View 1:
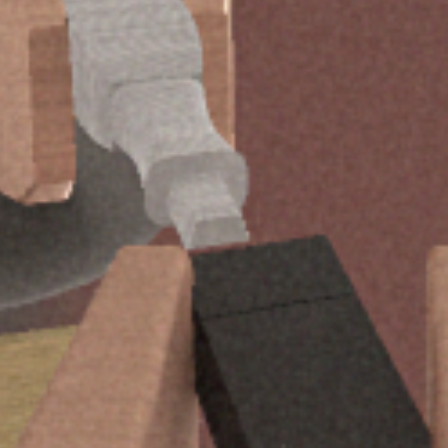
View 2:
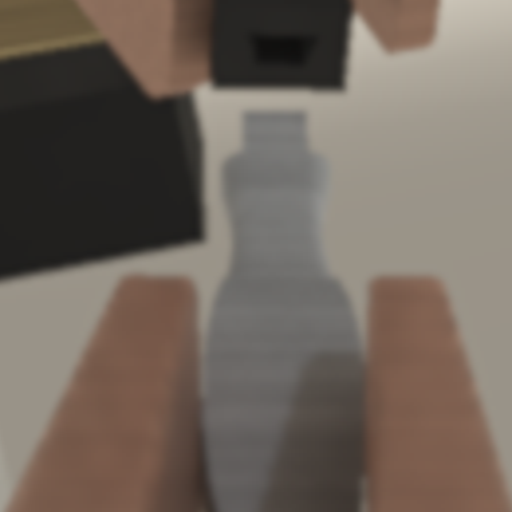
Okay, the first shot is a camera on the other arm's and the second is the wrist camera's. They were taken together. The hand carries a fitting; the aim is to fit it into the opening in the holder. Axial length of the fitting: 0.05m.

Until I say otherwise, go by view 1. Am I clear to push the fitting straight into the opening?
Not yet. Swing the fitting's rear end 2° right, pivoting on its tip. Turn it 2° clockwise, as seen from its rear end. Shift the fitting 1.4 mm to the far side. Then push it straight in.
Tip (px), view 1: (218, 231)
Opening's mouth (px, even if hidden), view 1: (253, 294)
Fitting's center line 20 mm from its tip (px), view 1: (151, 101)
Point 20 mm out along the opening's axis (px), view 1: (191, 151)
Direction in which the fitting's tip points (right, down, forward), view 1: [0.33, 0.40, -0.86]
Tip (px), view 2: (274, 121)
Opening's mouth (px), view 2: (281, 50)
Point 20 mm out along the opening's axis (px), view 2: (301, 245)
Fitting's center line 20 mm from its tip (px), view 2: (280, 332)
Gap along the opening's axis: 6.4 mm
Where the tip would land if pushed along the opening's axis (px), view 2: (268, 63)
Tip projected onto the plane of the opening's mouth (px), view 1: (240, 280)
